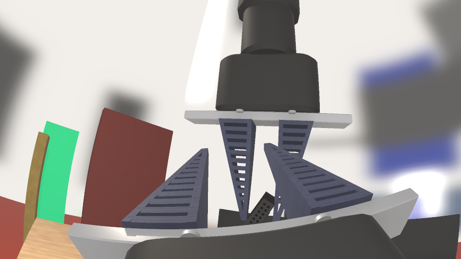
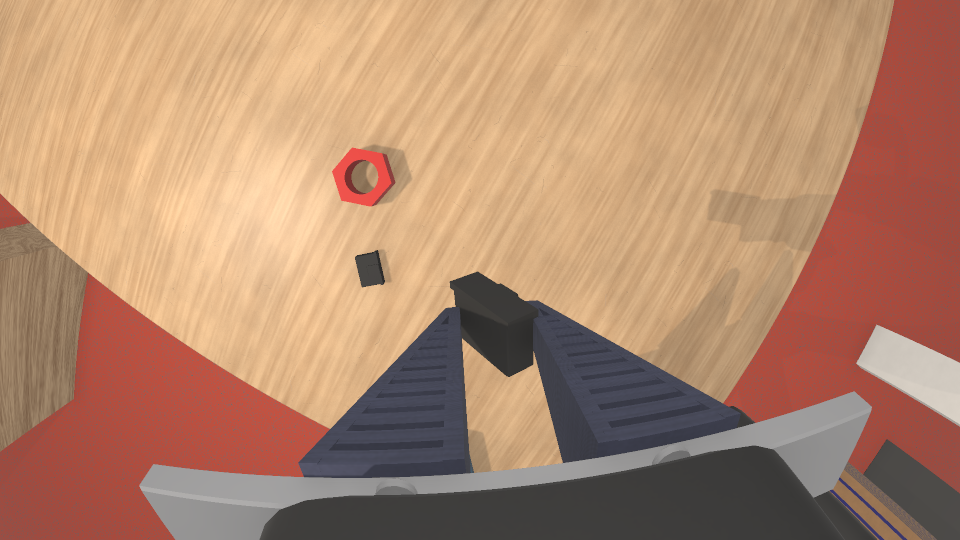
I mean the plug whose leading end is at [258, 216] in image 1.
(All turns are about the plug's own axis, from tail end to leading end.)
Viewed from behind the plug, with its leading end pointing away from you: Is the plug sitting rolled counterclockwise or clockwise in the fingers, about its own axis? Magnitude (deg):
Counterclockwise, 30.2 degrees
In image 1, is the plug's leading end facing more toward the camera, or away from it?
Toward
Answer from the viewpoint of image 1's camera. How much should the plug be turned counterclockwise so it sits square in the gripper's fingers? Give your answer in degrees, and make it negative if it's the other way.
30.2
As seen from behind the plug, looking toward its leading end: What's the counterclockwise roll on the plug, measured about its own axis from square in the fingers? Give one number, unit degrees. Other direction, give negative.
30.2
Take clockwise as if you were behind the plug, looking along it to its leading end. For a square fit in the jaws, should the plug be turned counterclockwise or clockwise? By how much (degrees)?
Clockwise, 30.2 degrees
